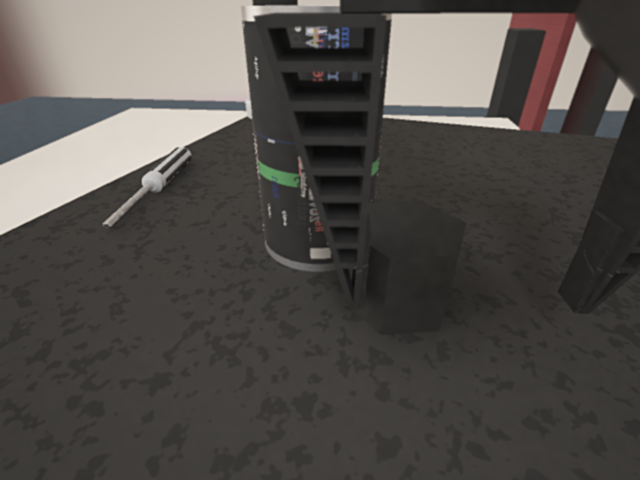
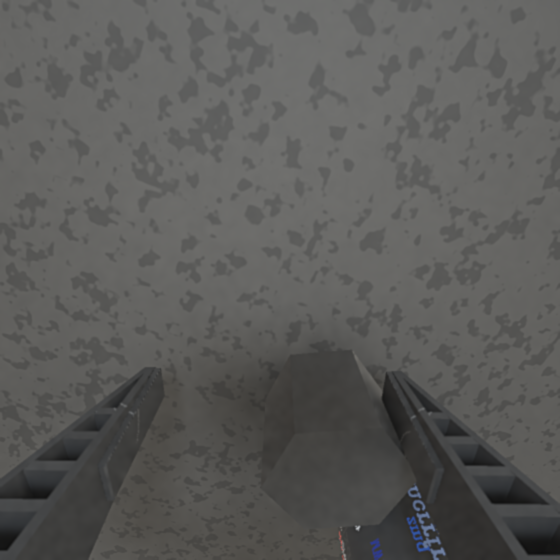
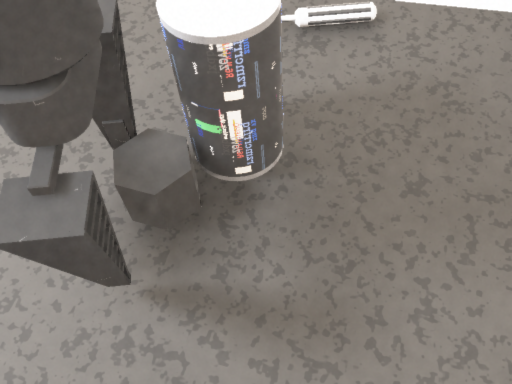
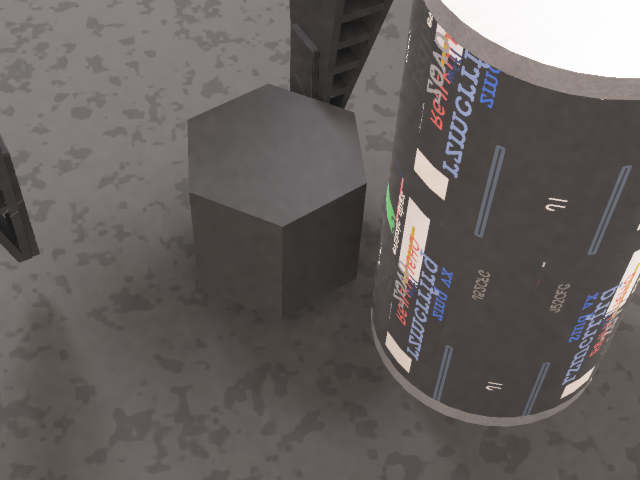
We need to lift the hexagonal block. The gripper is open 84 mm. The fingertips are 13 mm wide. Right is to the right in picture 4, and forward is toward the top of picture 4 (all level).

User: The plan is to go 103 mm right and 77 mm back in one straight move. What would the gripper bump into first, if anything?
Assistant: The hexagonal block
